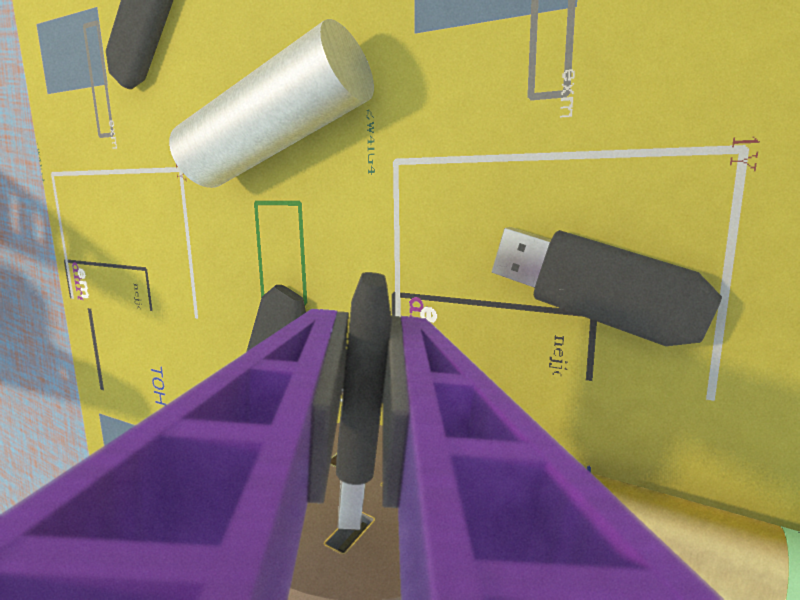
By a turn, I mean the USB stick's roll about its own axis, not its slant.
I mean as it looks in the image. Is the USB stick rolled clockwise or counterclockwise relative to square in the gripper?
Counterclockwise
